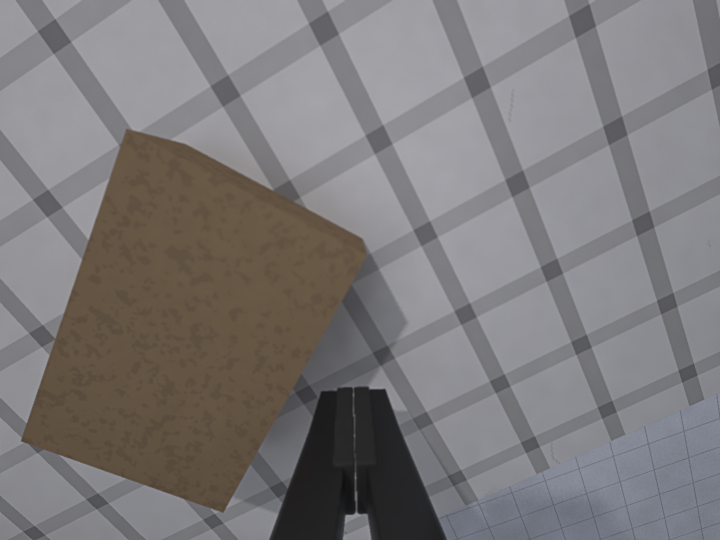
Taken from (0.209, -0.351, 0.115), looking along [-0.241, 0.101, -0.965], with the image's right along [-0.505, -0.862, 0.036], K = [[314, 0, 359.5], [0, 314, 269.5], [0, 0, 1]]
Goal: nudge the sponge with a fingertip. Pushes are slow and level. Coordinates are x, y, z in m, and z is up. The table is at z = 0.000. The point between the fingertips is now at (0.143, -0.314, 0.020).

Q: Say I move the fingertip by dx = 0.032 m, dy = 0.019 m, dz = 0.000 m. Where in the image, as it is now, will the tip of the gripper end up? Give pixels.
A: (256, 362)

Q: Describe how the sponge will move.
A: It slides along with almost no turn.

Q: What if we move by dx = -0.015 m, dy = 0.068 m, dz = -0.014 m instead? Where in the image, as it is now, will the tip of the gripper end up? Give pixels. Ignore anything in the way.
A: (235, 481)

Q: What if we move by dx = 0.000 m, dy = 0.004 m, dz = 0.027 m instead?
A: (342, 483)

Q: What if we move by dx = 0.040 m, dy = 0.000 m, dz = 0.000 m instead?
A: (290, 317)

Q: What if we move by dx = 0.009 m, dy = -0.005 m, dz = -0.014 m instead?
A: (352, 361)

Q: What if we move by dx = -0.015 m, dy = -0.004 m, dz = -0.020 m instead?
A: (379, 397)

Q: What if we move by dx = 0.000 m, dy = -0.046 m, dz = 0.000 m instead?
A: (470, 345)
